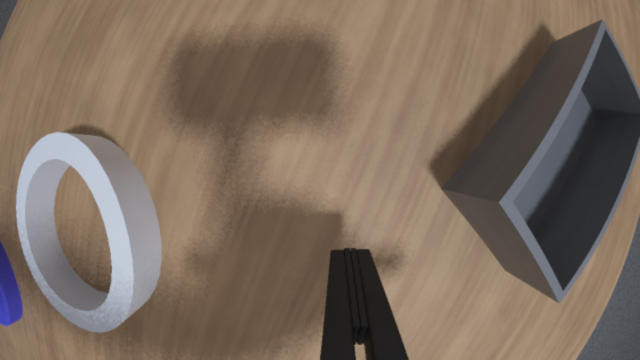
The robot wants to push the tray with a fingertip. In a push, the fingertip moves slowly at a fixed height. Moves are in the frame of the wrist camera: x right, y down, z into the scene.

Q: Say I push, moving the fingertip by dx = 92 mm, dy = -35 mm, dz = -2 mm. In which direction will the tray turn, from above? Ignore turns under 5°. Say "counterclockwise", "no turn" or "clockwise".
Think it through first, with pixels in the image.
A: The push goes from [349, 258] to [559, 155].
In the image, it goes mostly right.
The center of mass is at [563, 146]. Projected to the push's height, it's at [578, 146].
The push's line passes through the center of mass.
Pushing right, through the center of mass, slides it with almost no turn.
Answer: no turn
